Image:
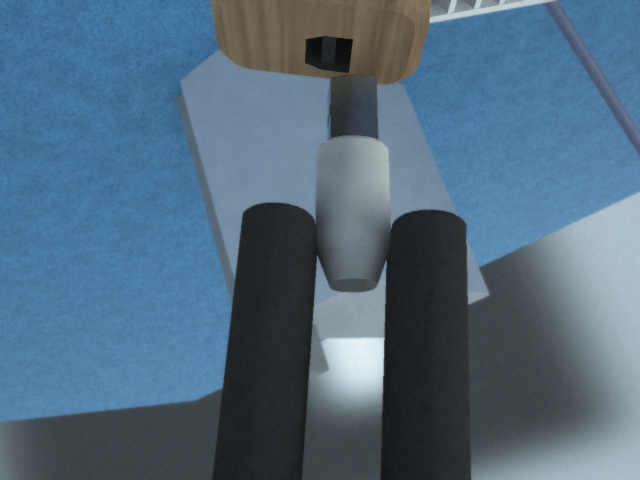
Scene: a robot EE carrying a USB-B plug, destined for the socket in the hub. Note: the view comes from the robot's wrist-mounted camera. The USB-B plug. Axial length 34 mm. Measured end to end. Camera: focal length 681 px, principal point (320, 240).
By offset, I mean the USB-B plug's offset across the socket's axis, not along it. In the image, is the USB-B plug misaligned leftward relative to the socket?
No
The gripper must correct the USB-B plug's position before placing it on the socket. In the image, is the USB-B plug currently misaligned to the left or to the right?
To the right
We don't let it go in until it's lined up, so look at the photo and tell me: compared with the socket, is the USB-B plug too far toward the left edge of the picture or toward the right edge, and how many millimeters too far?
Toward the right edge, 4.4 mm
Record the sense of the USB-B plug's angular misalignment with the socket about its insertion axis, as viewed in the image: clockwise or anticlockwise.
clockwise
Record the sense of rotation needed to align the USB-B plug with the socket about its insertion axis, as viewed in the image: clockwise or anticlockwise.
anticlockwise
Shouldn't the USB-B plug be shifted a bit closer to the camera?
Yes
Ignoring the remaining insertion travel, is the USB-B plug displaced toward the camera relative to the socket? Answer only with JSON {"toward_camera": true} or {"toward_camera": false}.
{"toward_camera": false}
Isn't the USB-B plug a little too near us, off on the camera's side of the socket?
No
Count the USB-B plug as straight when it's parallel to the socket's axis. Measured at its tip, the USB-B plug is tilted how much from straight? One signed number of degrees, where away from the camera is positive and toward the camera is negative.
-6°
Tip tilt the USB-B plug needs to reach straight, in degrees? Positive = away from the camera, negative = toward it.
+6°
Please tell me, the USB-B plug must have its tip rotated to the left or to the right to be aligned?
To the right.
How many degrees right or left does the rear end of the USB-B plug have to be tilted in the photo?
7° left.
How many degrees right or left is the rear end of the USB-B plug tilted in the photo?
7° right.
